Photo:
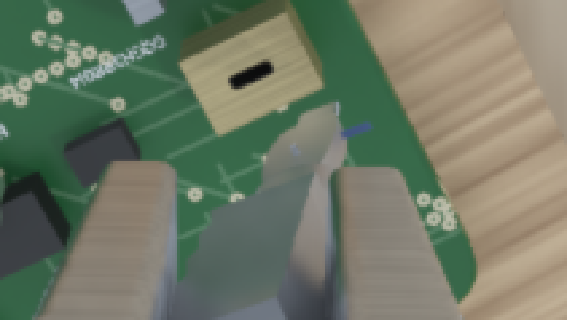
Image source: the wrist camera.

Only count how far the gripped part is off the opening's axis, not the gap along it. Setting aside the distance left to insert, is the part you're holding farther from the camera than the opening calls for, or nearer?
Farther
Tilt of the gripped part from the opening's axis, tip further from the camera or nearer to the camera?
Further
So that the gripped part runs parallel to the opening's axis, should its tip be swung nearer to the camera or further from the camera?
Nearer
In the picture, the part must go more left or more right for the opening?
More left
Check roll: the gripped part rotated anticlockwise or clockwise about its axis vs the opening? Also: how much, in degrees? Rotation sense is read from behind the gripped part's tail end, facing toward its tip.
3 degrees clockwise
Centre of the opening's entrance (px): (251, 75)
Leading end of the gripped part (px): (320, 111)
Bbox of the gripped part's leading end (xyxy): [300, 101, 339, 121]
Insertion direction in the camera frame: [0.00, -0.28, 0.96]
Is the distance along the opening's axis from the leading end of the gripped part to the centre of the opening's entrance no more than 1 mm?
No
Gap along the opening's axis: 6.6 mm
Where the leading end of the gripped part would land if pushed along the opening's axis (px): (318, 87)
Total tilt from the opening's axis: 9 degrees
